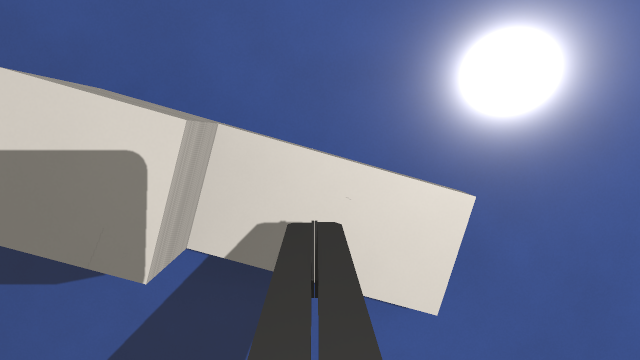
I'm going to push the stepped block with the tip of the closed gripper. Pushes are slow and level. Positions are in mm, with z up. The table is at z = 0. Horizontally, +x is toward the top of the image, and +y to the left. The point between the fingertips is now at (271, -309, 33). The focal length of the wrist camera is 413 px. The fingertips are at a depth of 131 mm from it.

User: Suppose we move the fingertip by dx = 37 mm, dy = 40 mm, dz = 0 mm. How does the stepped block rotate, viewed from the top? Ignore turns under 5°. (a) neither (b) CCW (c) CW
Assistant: b
